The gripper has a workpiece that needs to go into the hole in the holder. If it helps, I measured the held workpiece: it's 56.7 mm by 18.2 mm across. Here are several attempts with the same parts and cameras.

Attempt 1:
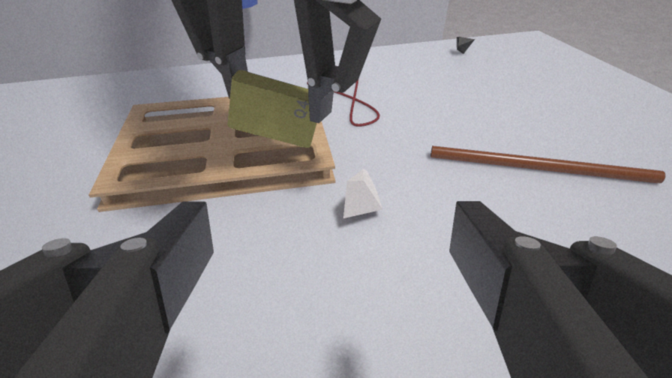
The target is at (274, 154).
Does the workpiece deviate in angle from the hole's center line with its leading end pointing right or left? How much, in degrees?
Left, 16°
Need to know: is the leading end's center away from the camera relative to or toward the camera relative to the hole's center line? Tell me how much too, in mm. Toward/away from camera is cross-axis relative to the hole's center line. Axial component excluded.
Toward, 4.4 mm
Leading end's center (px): (271, 131)

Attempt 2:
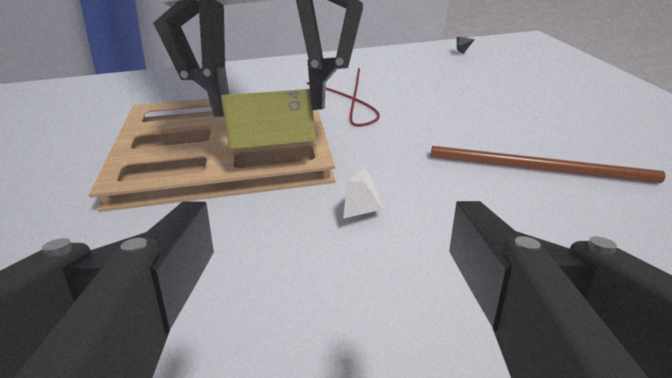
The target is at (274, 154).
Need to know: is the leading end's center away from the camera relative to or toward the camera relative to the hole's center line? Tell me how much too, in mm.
Toward, 13.4 mm
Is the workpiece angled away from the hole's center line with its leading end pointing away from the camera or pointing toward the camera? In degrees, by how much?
Toward, 26°
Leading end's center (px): (273, 143)

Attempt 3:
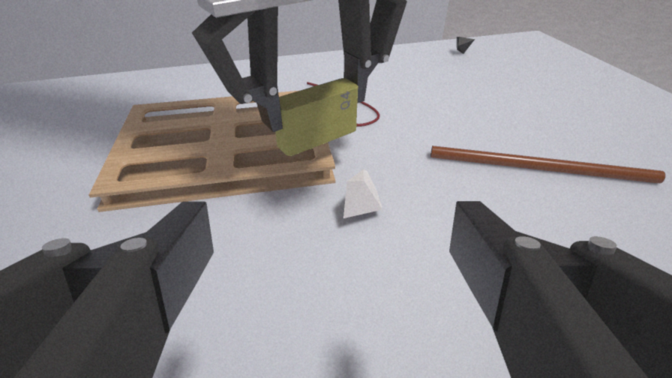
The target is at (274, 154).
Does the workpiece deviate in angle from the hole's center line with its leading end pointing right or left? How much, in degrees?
0°
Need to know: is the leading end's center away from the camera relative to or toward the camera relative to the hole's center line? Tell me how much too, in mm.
Toward, 8.1 mm
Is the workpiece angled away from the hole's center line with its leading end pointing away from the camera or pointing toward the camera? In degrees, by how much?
0°
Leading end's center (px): (317, 137)

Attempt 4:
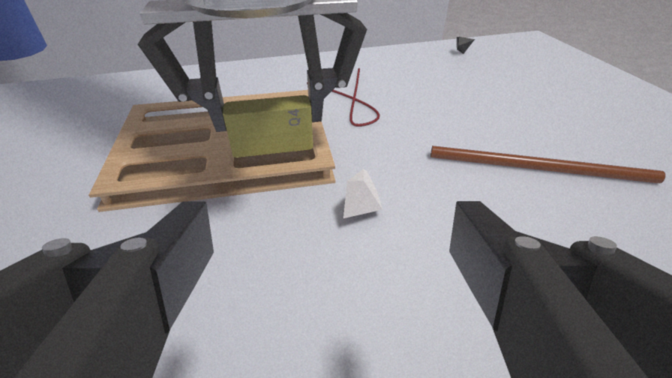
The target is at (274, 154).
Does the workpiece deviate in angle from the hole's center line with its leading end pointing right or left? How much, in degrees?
0°
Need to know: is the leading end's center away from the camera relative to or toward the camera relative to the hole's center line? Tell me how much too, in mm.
0.0 mm
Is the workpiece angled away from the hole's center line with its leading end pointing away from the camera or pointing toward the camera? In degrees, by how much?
0°
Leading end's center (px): (273, 146)

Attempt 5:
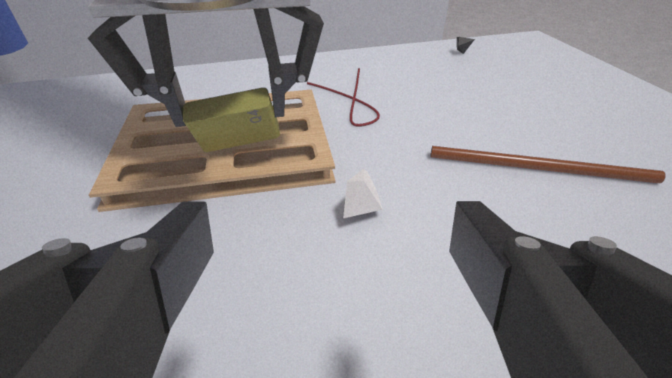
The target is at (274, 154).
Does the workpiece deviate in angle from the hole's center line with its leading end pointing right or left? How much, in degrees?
Right, 9°
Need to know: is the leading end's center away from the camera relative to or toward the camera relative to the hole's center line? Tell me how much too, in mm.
Away, 14.8 mm
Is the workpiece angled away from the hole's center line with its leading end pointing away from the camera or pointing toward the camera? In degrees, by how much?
Away, 19°
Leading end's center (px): (241, 135)

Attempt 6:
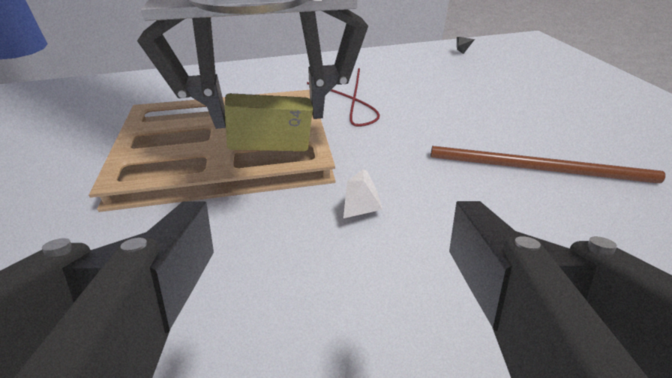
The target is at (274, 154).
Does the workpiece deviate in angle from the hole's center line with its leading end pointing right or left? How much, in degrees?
Left, 9°
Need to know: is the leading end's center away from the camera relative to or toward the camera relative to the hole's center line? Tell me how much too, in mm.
Away, 2.7 mm
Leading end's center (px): (268, 143)
